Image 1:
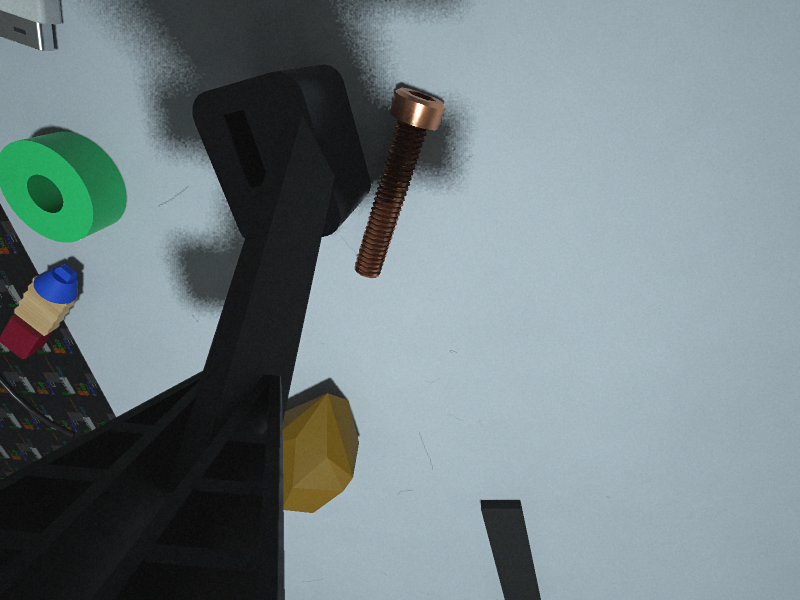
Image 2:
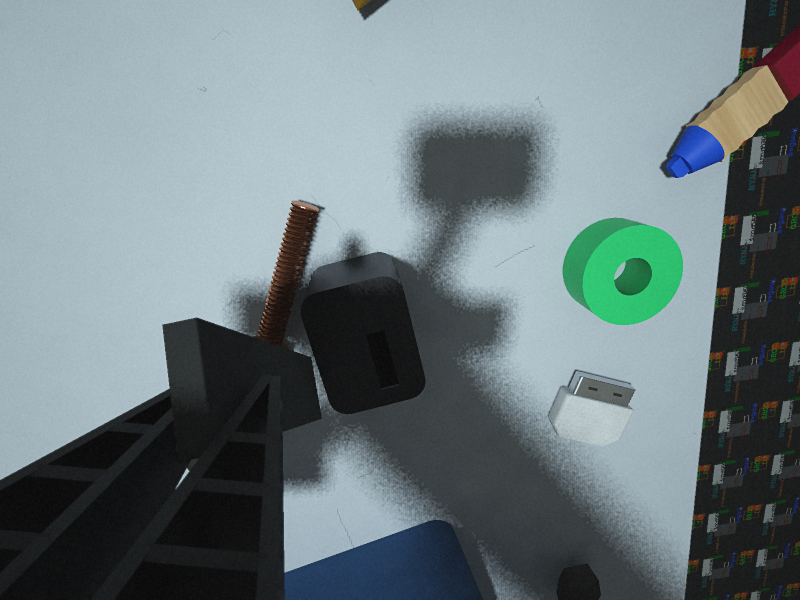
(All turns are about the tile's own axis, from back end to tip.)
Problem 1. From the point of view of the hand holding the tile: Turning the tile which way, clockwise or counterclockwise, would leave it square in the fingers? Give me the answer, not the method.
clockwise
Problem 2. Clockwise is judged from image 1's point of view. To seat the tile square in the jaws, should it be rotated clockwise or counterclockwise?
clockwise
